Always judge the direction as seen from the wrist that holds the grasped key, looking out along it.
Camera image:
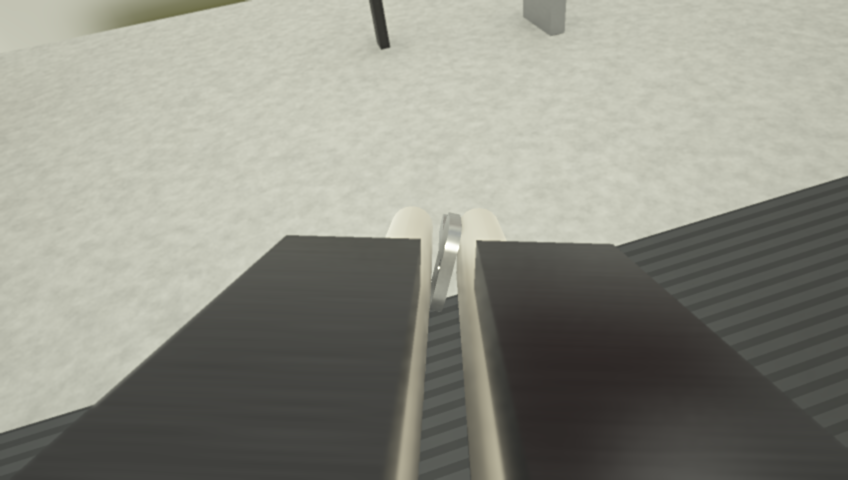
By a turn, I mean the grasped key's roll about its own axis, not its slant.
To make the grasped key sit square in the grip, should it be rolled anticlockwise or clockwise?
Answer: Anticlockwise
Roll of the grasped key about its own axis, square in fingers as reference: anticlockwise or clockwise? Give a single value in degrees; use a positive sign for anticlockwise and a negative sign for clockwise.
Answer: -12
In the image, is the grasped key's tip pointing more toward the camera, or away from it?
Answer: Away
